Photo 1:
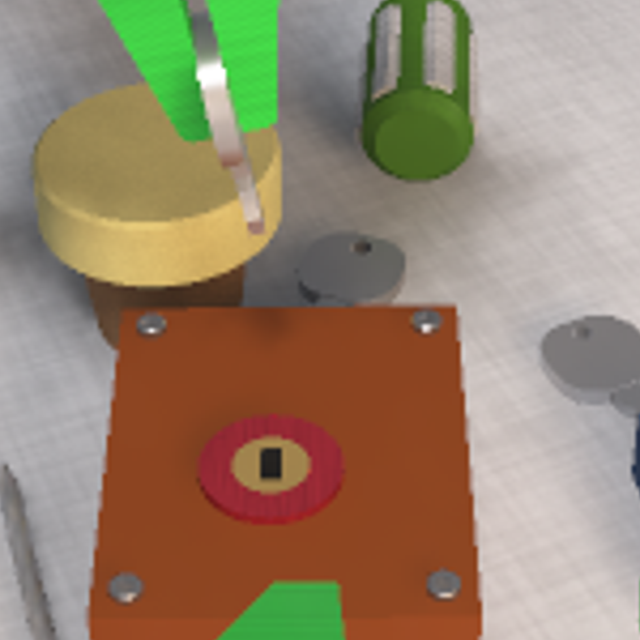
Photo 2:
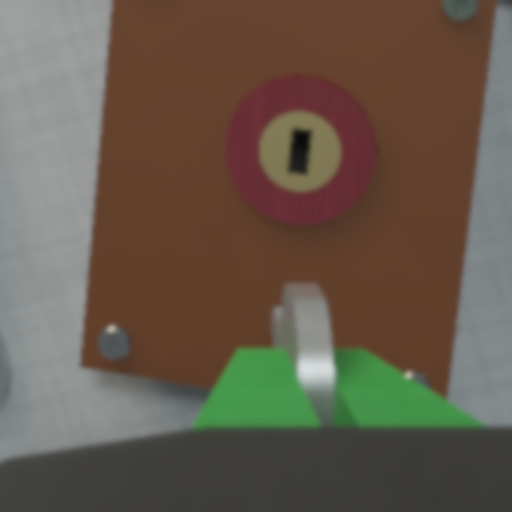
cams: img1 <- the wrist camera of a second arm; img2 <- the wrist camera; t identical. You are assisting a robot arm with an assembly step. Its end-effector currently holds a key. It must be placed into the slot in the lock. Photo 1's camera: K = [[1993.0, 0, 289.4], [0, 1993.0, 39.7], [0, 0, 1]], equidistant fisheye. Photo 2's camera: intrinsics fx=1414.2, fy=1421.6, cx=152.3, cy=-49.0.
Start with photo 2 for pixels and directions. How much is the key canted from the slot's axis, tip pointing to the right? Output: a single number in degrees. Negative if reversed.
-8
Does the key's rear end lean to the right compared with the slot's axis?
Yes
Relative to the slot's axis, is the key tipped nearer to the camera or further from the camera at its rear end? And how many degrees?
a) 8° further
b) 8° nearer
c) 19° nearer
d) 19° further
b
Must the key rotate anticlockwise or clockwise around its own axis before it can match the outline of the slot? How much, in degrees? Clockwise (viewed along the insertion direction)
6° clockwise
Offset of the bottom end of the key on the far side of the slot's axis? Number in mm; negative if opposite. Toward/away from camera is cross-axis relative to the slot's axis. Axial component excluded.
11.6
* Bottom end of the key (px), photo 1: (257,229)
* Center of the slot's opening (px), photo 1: (270,464)
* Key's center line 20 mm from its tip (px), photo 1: (232,134)
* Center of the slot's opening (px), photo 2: (299,151)
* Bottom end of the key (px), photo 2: (281,317)
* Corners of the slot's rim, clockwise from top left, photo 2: (291,127), (312,129), (307,175), (287,172)
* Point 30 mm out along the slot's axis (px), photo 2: (287,209)
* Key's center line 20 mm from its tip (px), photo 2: (297,363)
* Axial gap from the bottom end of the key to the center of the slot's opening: 38.4 mm
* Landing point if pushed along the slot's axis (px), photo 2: (298,225)
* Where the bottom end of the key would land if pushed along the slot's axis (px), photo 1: (266,414)
